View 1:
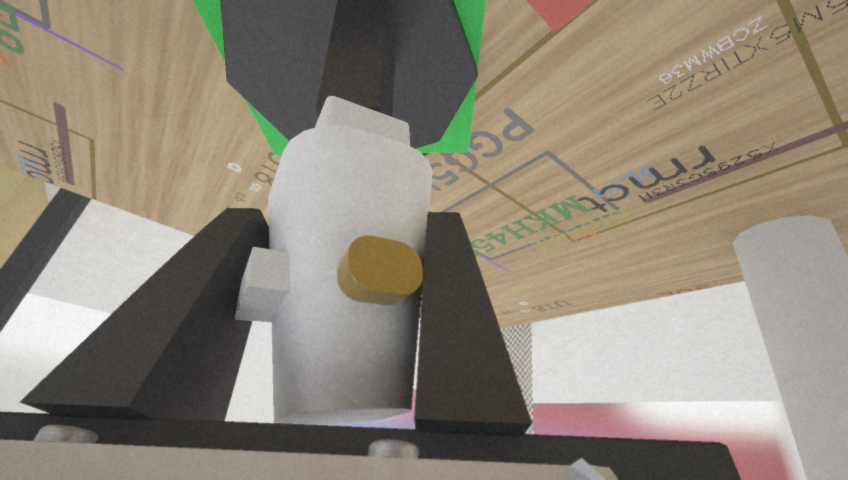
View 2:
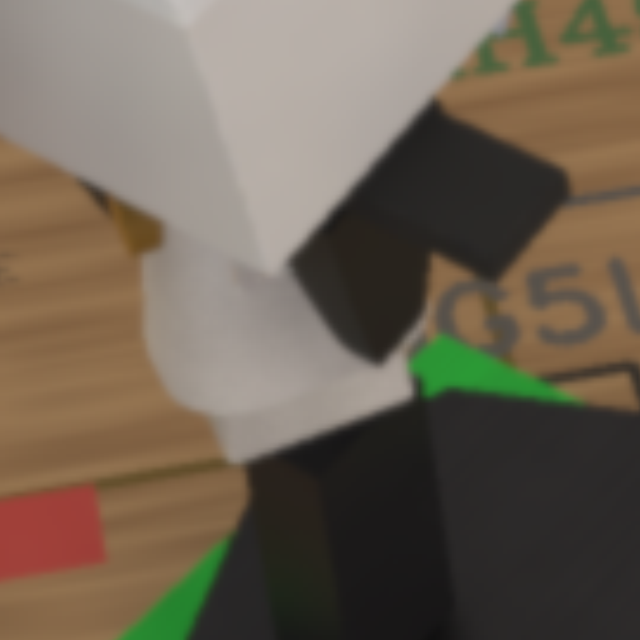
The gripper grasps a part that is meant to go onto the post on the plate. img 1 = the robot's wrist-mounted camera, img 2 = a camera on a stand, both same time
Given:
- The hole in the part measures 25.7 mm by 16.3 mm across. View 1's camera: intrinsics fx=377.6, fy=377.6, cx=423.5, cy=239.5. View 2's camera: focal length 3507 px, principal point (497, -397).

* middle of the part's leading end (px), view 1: (349, 149)
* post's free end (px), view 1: (356, 143)
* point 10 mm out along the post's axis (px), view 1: (353, 171)
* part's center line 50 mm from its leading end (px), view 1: (343, 343)
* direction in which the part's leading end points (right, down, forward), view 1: [-0.07, -0.87, 0.49]
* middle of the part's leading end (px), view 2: (303, 392)
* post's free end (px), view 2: (331, 406)
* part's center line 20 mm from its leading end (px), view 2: (279, 290)
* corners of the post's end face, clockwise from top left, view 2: (238, 437), (344, 338), (422, 376), (316, 478)
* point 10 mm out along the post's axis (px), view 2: (323, 358)
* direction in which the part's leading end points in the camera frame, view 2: [0.15, 0.87, 0.47]
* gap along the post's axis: 7.2 mm
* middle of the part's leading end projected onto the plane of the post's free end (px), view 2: (309, 428)
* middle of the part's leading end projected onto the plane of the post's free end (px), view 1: (352, 129)
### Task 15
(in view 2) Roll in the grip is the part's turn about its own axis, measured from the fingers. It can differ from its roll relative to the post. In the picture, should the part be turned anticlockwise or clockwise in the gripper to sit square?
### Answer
anticlockwise
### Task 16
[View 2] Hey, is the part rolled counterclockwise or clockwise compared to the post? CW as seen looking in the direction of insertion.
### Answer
clockwise
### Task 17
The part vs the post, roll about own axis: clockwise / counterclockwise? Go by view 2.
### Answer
clockwise
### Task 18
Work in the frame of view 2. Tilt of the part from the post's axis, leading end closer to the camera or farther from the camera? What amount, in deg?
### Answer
closer, 3 degrees
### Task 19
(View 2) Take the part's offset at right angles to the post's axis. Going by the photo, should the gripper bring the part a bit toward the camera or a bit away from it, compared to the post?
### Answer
A bit away from the camera, 3.6 mm.
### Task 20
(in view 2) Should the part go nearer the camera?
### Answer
No
